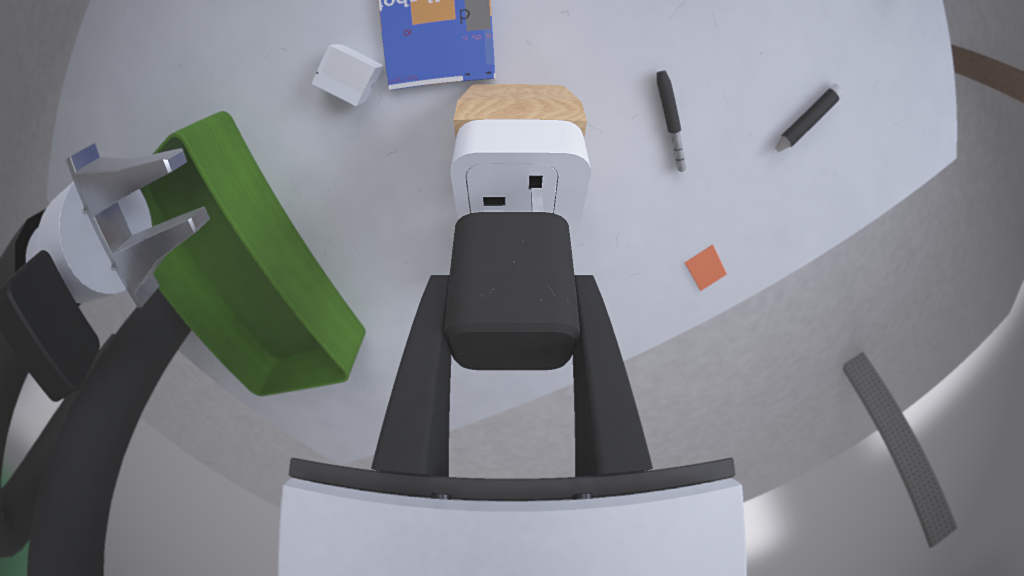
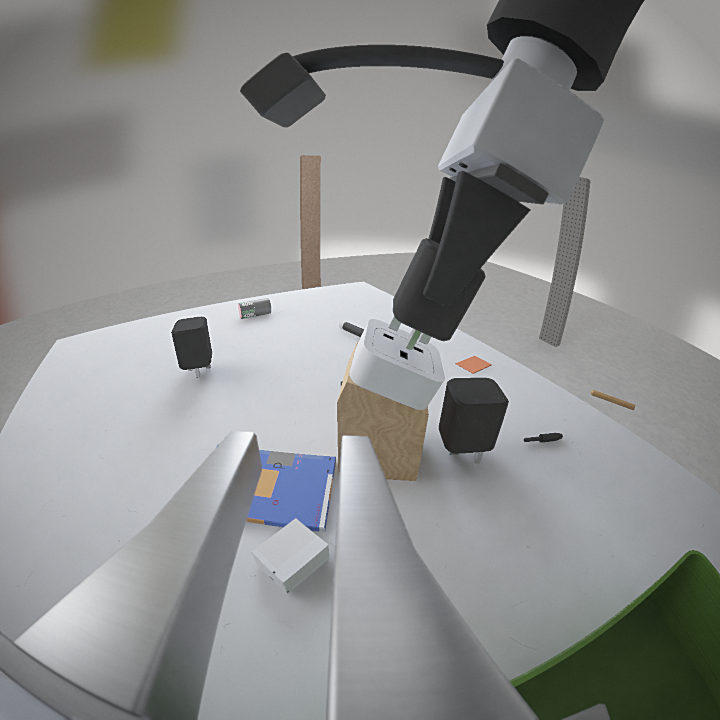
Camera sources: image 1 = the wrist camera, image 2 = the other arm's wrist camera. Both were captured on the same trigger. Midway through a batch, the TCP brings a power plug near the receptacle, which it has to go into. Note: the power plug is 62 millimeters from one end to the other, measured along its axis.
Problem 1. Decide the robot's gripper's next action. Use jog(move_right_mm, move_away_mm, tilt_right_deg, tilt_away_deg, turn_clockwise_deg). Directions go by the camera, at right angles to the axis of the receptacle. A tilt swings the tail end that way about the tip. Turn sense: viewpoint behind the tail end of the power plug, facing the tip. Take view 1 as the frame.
jog(0.0, 0.0, 0, 0, 0)
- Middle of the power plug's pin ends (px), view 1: (511, 211)
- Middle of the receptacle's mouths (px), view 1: (511, 201)
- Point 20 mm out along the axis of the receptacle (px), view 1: (511, 237)
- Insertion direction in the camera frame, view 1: [0.00, -0.85, 0.52]
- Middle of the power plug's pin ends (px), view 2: (408, 341)
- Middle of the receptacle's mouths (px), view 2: (403, 349)
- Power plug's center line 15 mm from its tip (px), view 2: (418, 321)
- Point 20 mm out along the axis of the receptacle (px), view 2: (418, 323)
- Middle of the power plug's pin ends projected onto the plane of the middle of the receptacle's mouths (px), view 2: (403, 349)
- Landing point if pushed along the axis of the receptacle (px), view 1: (512, 201)
